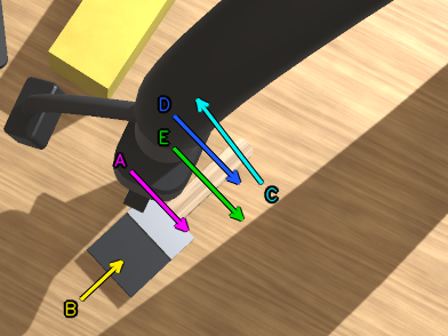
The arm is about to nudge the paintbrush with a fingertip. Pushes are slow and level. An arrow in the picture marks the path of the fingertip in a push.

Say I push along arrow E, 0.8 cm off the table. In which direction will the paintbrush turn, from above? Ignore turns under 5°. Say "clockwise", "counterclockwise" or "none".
clockwise
